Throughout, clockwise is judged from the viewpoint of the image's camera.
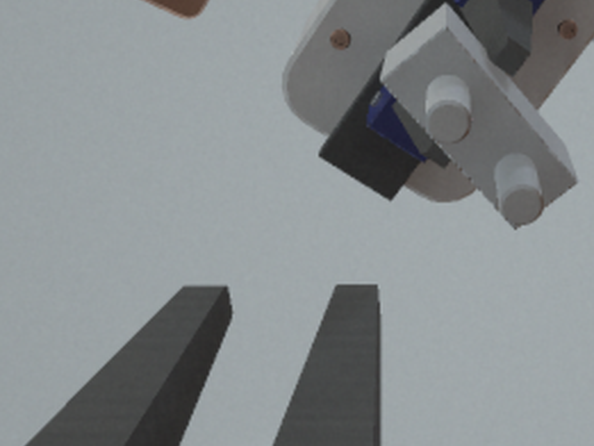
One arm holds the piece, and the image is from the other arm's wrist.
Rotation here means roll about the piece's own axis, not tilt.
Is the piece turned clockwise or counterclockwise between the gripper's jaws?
Clockwise
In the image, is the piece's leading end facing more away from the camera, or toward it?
Toward
